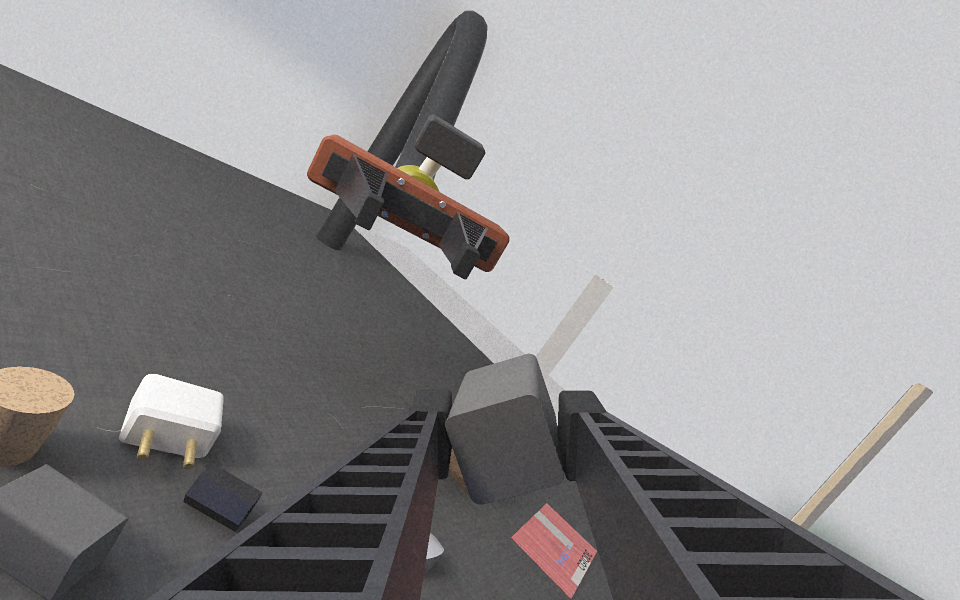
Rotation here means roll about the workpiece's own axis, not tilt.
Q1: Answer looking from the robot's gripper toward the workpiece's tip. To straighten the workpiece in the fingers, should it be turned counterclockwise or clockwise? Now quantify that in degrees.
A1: 19° clockwise
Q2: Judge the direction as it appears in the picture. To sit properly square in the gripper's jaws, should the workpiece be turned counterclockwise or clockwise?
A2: clockwise
